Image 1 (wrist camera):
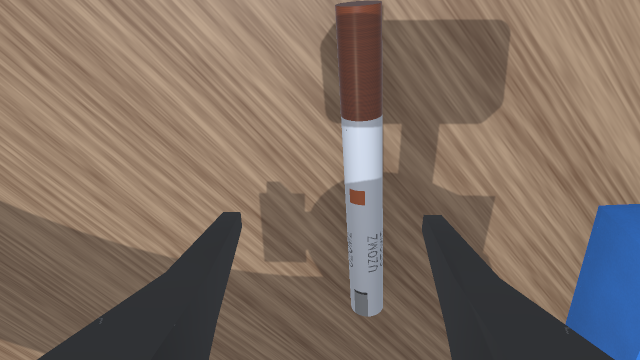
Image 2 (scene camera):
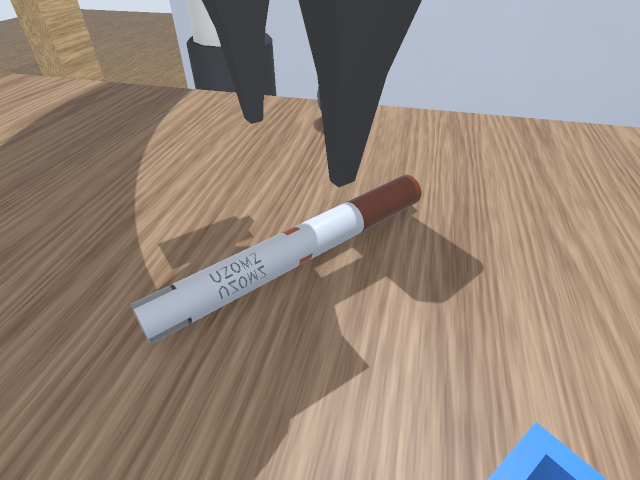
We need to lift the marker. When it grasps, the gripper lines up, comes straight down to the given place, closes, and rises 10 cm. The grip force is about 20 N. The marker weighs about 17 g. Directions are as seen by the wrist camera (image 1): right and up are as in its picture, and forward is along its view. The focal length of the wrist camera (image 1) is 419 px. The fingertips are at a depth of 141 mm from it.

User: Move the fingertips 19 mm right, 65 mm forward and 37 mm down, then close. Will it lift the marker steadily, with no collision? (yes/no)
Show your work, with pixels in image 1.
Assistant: Open fingertips: (304, 281) and (428, 283)
Their height above the table: 6 mm
Way in: clear.
The fingers overlap it by 10 mm from their tips.
Width at the pads: 16 mm
Once gripped, the pads press on it head-on.
Weight: about 17 g
Center of mass: (363, 180), 58 mm horizontally from the middle of where it's gripped
The pads can hold that.
Answer: yes

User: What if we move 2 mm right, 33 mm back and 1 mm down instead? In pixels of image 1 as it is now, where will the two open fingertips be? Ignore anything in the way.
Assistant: (225, 233) and (461, 236)

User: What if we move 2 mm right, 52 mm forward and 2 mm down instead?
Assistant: (265, 212) and (398, 214)
